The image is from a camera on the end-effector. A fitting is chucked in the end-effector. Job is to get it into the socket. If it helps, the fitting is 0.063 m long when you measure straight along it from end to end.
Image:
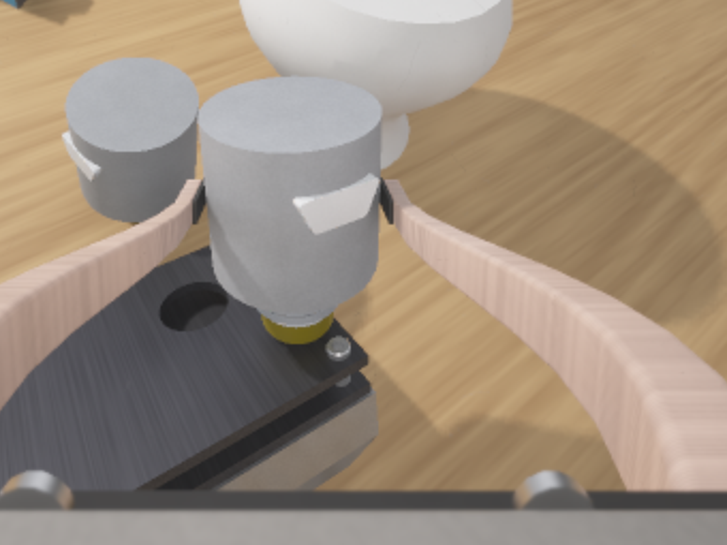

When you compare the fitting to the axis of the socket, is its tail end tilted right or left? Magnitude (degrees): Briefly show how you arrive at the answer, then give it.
Leading end at x=297, y=317
50 mm back along its center line: x=291, y=158
If it were straight, that would be at x=278, y=157
The difference has a component of 12.5 px right
At about 4.05 px/mm, that's 12.5 / 4.05 = 3.1 mm
Its tail end leans asin(3.1 / 50) = 4° that way, so its leading end points left
Answer: right, 4°

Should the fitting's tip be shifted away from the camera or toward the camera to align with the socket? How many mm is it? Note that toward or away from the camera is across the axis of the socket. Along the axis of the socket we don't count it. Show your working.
Leading end at x=297, y=317, socket at x=194, y=305
Gap along the axis ≈ 1.9 mm
Pushed straight in, it lands at x=298, y=323
Its miss has a component of 39.9 px toward the camera
Scale that way ≈ 2.49 px/mm
Offset = 39.9 / 2.49 = 16.0 mm
Answer: away, 16.0 mm

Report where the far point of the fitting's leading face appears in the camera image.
x=291, y=294

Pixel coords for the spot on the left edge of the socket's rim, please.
x=159, y=312

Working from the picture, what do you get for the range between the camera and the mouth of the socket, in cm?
18.4 cm

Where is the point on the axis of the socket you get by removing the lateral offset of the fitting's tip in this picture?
x=193, y=300

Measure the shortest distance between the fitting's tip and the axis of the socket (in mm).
32.6 mm
